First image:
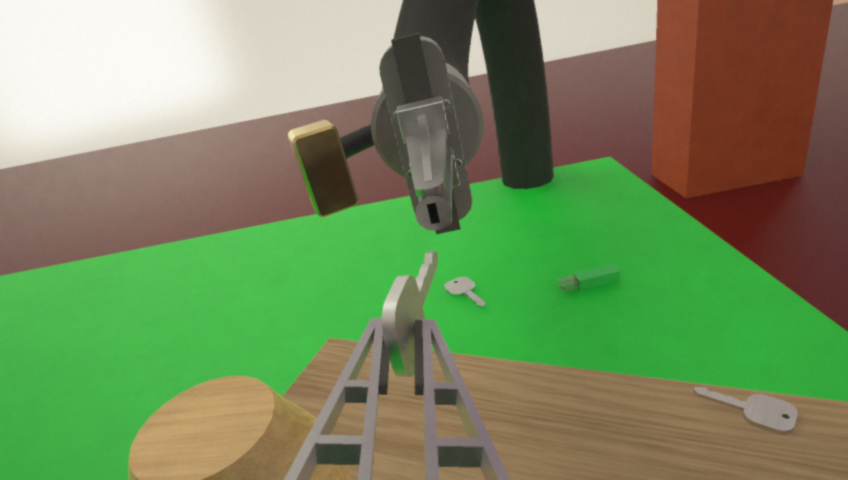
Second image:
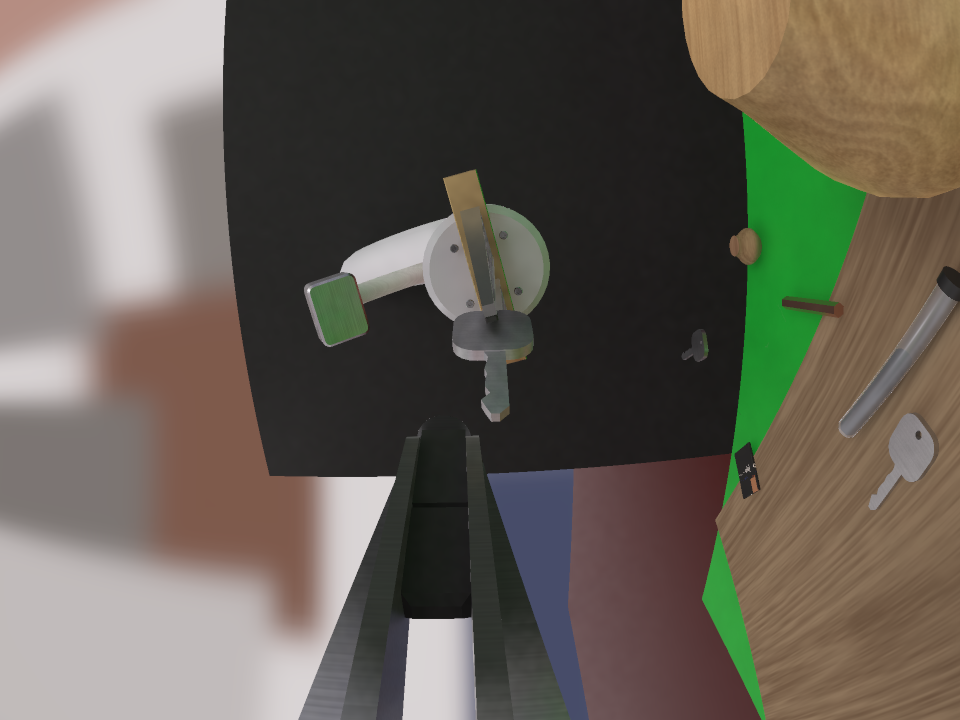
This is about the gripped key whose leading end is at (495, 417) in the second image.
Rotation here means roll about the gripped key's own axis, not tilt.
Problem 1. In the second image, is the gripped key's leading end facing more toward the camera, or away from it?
Toward
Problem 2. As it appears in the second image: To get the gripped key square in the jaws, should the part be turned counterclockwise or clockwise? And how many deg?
Counterclockwise, 14°
